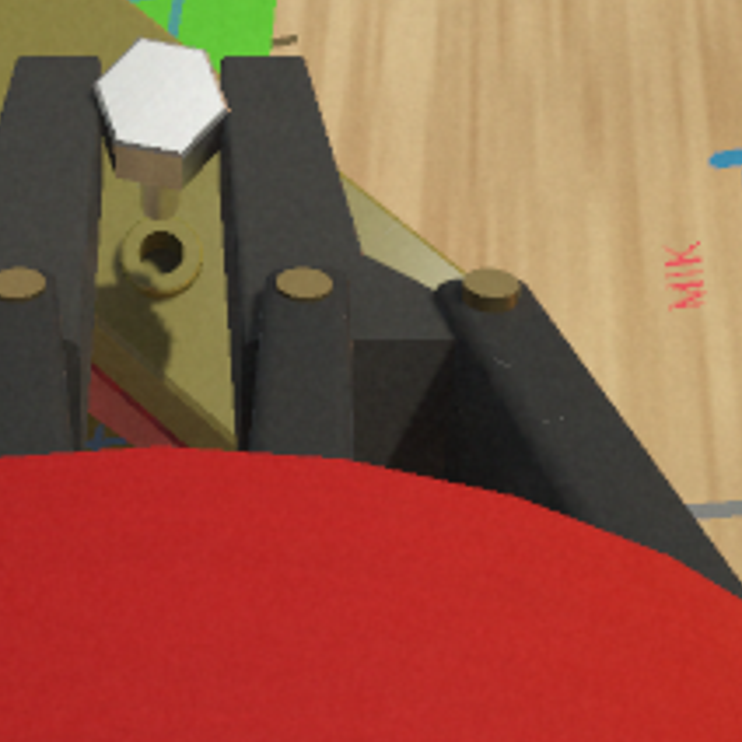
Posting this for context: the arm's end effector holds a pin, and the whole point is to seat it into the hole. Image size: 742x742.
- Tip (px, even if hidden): (159, 203)
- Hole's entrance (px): (161, 252)
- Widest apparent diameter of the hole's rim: 46 px
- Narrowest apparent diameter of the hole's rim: 43 px
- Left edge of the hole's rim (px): (138, 252)
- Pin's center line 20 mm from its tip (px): (160, 142)
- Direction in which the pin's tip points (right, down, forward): [0.00, 0.35, 0.94]
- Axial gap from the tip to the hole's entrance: 18 mm
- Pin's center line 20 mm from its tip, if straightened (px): (159, 141)
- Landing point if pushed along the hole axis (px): (159, 251)
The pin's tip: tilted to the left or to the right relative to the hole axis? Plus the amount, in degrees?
0°
